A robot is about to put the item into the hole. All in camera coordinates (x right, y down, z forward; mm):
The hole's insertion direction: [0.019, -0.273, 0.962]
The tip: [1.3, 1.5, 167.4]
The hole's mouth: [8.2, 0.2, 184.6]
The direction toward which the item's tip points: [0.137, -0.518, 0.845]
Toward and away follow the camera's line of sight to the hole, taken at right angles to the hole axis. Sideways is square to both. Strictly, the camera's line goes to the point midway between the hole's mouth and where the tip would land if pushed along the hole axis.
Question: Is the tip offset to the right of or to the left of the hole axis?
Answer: left
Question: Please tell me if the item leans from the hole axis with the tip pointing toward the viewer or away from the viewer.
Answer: toward
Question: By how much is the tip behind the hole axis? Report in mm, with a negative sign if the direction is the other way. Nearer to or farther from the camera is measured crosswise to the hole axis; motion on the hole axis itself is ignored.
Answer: -4
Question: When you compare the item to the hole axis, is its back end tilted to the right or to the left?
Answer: left
